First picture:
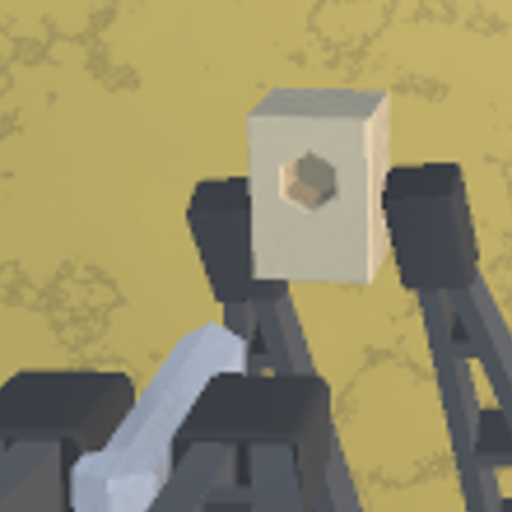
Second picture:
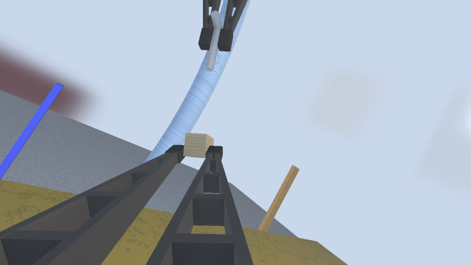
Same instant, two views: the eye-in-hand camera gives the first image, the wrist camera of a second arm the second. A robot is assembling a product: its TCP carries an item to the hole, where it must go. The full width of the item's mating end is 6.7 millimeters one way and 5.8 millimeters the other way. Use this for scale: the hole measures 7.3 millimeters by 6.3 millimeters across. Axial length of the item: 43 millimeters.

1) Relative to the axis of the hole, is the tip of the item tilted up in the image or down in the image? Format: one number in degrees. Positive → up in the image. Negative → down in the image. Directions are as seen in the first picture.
-6
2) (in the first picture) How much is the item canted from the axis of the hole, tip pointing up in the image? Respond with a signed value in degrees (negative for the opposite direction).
-6
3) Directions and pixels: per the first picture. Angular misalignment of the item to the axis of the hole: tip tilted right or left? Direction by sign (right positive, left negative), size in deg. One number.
-5
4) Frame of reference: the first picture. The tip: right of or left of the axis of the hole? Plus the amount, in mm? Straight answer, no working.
right, 1.0 mm
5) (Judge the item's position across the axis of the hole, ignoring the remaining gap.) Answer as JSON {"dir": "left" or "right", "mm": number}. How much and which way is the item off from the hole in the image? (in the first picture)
{"dir": "right", "mm": 1.0}
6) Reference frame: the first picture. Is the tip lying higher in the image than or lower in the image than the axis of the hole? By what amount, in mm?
lower, 1.6 mm
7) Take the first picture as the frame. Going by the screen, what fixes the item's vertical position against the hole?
Bring it higher
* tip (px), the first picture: [213, 354]
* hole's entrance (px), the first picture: [309, 182]
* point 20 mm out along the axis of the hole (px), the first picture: [275, 231]
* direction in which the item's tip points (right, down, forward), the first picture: [-0.02, -0.23, 0.97]
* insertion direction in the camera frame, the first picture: [0.06, -0.33, 0.94]
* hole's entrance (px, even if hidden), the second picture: [201, 136]
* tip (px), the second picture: [209, 69]
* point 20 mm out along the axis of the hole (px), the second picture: [204, 110]
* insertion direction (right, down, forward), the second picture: [-0.07, 0.99, -0.15]
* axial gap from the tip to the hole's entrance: 53.2 mm
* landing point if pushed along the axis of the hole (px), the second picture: [202, 135]
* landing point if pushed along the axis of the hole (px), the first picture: [317, 195]
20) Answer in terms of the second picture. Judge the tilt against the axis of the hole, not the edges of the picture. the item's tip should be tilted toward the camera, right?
no
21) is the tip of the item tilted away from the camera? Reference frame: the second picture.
no
